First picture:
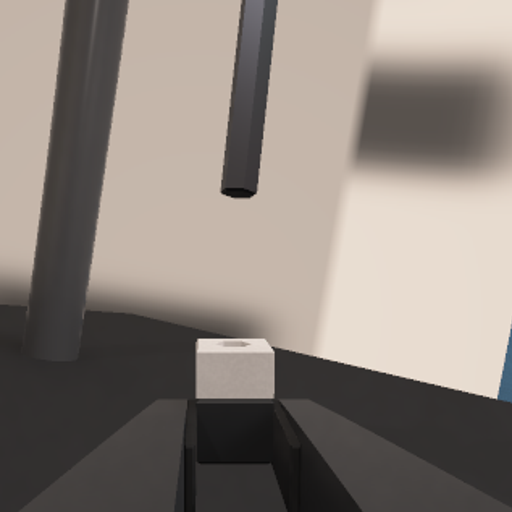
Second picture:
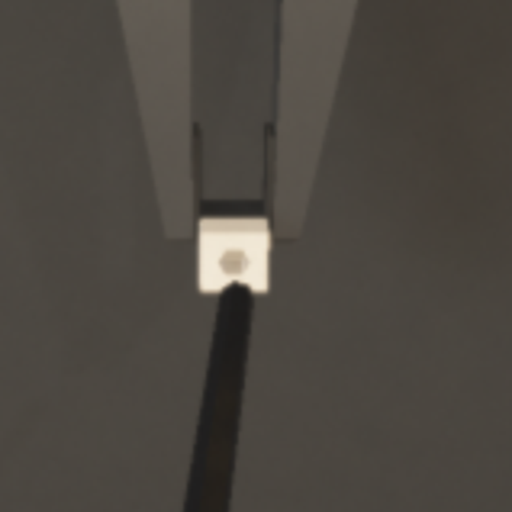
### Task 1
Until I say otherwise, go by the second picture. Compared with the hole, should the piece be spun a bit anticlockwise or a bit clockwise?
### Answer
anticlockwise

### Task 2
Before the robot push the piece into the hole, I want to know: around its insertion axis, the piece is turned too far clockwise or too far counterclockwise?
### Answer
Too far clockwise

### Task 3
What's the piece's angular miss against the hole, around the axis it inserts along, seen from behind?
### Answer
18 degrees clockwise

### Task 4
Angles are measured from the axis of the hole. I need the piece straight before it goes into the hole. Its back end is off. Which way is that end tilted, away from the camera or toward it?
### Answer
Away from the camera.

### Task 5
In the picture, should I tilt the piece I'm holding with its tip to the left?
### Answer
Yes

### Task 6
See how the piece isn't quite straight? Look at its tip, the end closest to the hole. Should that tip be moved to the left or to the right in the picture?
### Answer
Left

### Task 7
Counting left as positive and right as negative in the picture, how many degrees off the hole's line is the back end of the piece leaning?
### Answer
7°

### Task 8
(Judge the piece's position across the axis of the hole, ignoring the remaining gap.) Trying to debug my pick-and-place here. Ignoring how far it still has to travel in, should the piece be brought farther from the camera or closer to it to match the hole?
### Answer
Farther
